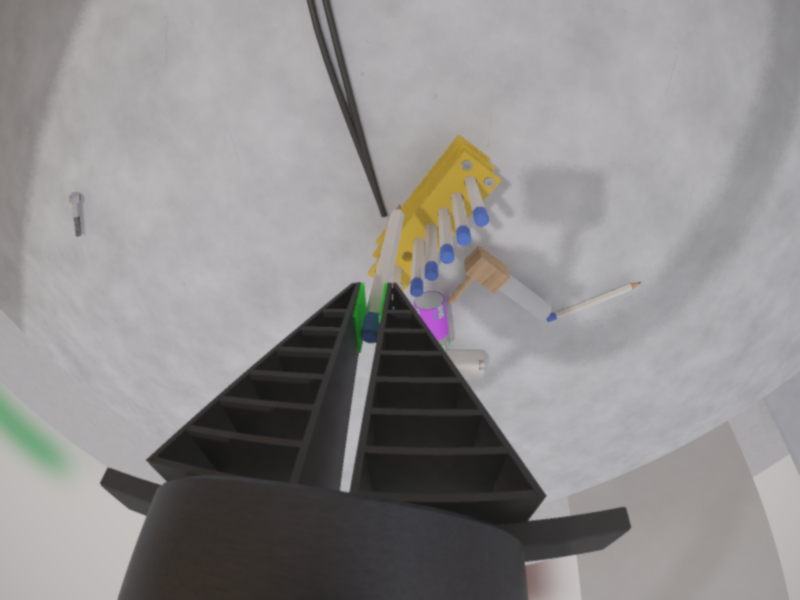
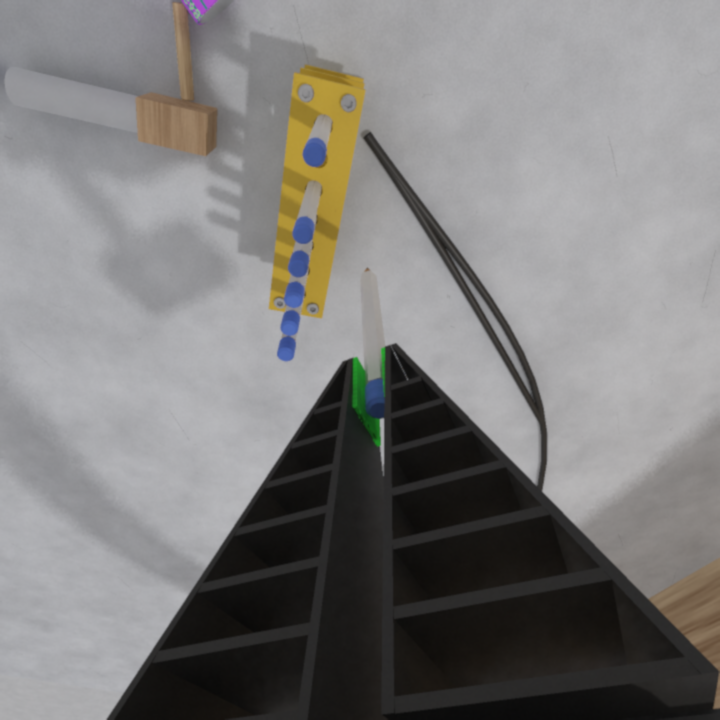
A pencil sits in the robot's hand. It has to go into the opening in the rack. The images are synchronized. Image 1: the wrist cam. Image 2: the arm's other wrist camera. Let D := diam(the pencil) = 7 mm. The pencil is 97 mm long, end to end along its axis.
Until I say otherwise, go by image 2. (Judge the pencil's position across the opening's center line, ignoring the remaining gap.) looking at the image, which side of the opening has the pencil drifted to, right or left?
right

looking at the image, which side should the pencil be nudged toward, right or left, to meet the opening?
left

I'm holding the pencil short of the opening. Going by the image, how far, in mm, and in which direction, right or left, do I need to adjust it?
23.6 mm, left

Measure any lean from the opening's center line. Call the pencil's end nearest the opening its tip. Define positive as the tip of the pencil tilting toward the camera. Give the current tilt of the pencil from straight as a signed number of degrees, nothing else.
-4.0

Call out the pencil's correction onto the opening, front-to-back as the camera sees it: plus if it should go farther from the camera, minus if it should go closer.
-38.3 mm

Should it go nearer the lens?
Yes

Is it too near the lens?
No
